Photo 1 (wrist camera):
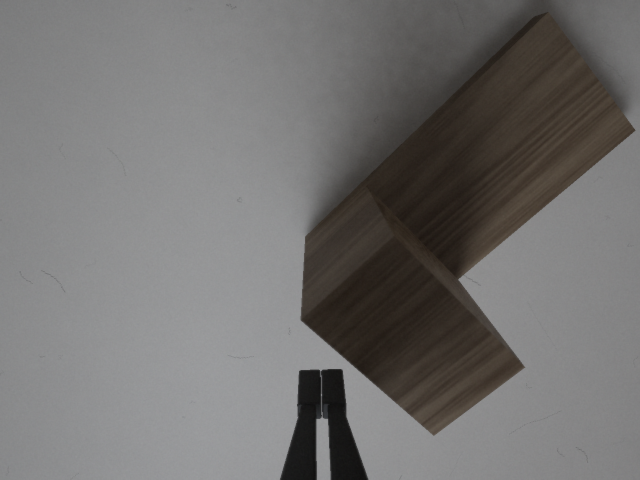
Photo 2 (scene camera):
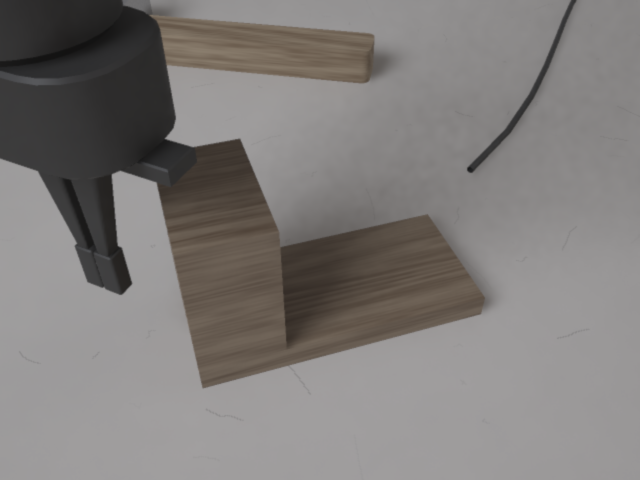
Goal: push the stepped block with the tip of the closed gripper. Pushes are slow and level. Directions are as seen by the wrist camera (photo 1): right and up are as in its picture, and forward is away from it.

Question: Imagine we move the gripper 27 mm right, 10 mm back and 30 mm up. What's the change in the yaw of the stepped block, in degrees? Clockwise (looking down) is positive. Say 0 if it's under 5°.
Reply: 0
